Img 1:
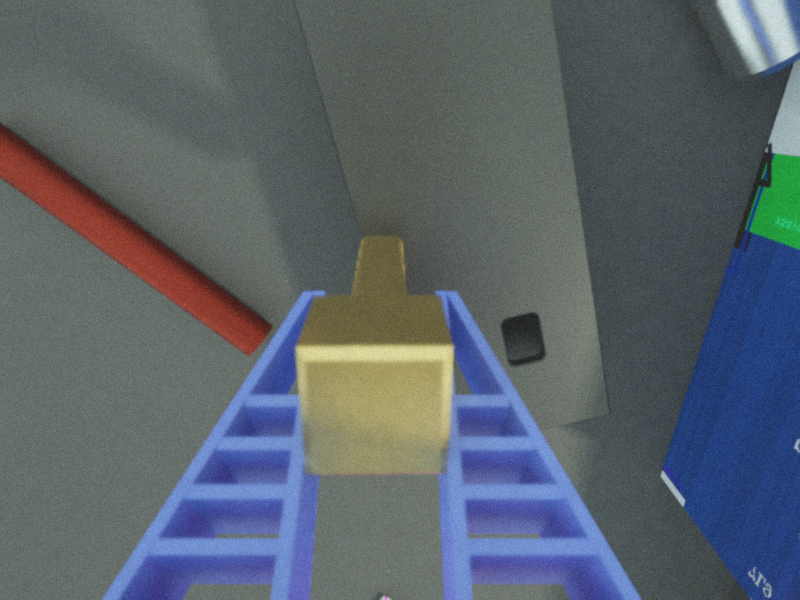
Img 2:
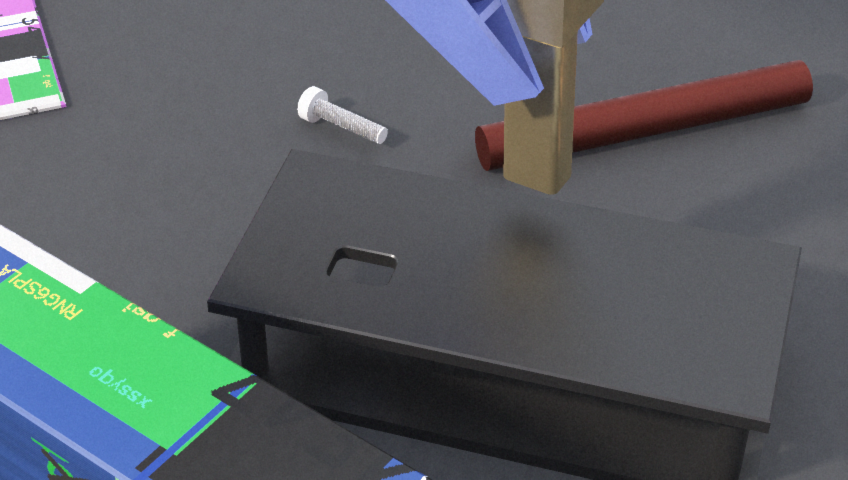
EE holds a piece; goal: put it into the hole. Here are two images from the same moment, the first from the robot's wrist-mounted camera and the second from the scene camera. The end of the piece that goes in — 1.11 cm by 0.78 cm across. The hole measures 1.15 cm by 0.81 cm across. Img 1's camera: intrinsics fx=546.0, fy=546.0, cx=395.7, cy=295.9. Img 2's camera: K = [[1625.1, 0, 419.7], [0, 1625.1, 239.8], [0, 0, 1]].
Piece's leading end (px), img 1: (381, 264)
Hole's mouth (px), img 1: (524, 340)
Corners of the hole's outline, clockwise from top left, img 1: (500, 320), (538, 311), (547, 359), (510, 367)
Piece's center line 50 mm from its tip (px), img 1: (375, 415)
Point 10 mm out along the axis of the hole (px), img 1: (535, 361)
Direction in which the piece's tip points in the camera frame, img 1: [-0.01, -0.37, 0.93]
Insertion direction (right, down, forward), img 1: [-0.01, -0.33, 0.94]
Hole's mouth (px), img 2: (361, 265)
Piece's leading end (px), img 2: (537, 176)
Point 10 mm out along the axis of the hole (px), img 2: (360, 224)
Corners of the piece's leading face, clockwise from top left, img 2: (520, 155), (574, 173), (554, 197), (500, 178)
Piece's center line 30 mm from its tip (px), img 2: (541, 40)
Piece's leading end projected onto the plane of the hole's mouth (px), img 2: (535, 206)
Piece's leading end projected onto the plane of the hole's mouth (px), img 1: (382, 253)
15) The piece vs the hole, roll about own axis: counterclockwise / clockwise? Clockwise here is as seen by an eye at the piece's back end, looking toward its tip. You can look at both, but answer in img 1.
Clockwise
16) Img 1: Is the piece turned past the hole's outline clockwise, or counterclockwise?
clockwise
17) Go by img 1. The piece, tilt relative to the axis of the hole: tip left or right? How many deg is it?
Right, 1°
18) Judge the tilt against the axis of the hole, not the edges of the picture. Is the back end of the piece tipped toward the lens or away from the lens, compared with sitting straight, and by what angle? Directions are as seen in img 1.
Away from the lens, 2°
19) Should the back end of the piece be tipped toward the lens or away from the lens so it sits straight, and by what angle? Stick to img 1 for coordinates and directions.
Toward the lens, 2°
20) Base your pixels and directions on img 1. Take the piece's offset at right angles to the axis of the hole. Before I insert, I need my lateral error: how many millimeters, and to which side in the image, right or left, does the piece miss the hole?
22 mm, left
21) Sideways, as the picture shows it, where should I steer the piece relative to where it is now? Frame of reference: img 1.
Further right
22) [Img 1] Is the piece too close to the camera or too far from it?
Too close
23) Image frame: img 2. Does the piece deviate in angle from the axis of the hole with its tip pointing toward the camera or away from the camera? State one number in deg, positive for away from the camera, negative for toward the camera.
-1
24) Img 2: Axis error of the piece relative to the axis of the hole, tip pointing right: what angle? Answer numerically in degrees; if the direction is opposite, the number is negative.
2
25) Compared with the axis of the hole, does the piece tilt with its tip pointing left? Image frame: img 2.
No
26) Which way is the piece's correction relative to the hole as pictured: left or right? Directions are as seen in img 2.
Left
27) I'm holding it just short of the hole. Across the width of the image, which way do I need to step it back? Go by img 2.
To the left.
